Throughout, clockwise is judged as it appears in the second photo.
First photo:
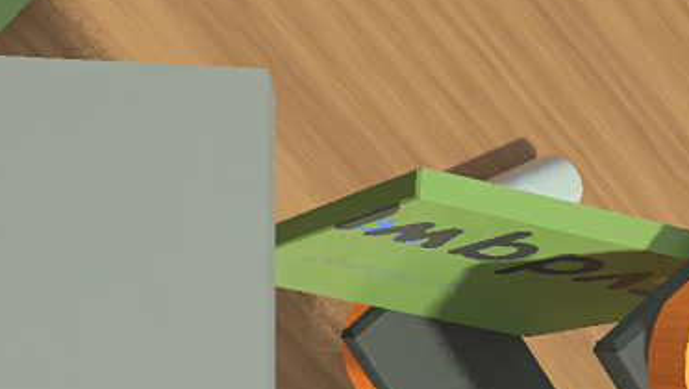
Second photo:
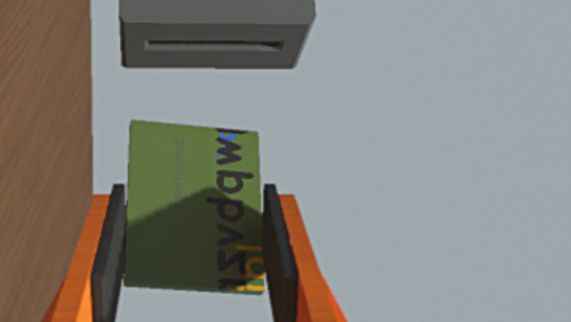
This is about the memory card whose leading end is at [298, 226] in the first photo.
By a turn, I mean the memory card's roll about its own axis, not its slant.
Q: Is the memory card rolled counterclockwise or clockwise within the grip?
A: clockwise
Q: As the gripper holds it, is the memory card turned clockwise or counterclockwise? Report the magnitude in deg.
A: clockwise, 10°
